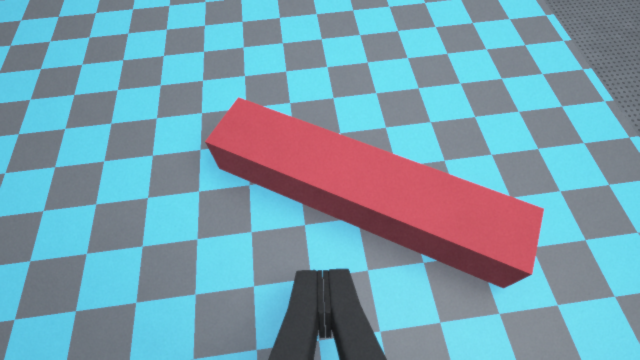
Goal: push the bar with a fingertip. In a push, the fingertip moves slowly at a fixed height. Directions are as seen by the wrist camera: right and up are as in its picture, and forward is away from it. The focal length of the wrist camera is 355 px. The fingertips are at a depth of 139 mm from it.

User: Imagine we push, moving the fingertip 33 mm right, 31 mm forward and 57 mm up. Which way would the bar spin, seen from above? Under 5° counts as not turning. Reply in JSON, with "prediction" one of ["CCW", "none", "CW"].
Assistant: {"prediction": "CCW"}

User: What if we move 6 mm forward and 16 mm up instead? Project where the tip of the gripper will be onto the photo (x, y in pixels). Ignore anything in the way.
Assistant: [322, 239]

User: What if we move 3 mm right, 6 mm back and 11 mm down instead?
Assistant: [332, 314]

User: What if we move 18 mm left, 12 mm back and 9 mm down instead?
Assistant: [274, 315]
